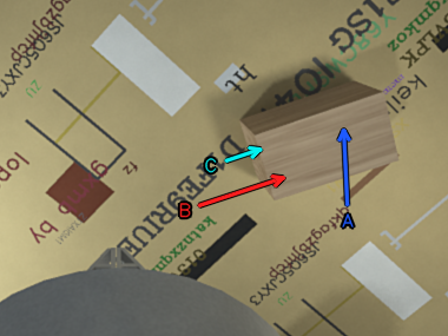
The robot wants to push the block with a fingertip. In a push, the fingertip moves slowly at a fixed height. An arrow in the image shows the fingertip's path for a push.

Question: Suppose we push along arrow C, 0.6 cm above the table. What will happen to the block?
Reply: It slides along with almost no turn.

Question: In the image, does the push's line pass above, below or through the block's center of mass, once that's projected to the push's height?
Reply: Through it

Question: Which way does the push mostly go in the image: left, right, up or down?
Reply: right

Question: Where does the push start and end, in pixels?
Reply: From (226, 160) to (259, 149)
